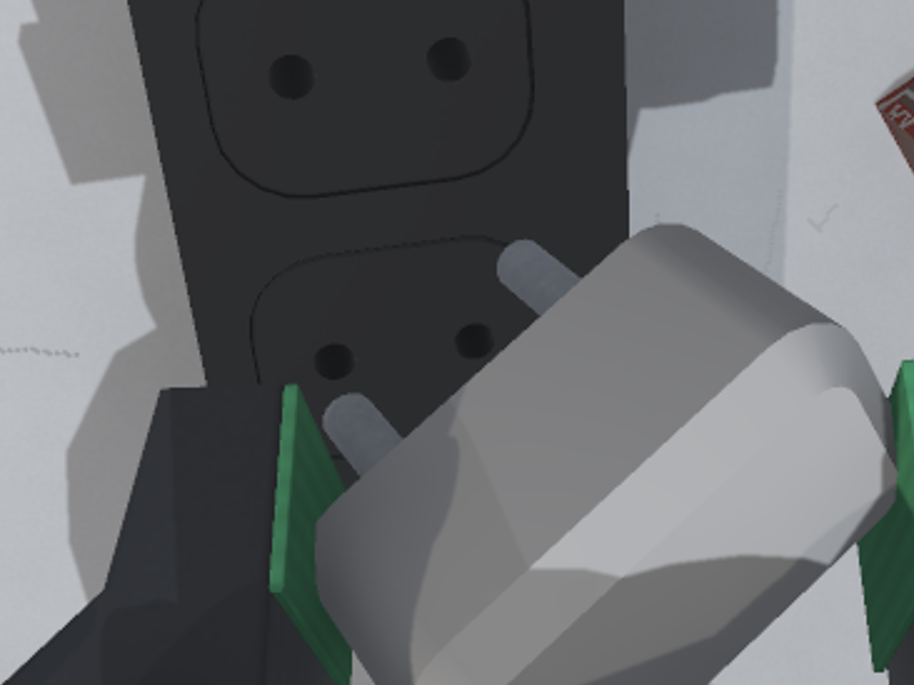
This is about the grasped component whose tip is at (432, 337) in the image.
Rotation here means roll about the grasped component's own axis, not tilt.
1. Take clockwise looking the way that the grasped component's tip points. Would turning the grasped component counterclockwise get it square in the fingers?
No

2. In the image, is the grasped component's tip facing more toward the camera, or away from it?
Away

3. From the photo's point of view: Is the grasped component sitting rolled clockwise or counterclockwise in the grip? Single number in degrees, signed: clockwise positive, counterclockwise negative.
-28.3

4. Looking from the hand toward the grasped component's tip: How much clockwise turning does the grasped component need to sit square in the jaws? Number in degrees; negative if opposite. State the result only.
+28.3

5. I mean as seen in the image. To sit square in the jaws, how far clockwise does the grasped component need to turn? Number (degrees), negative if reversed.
+28.3
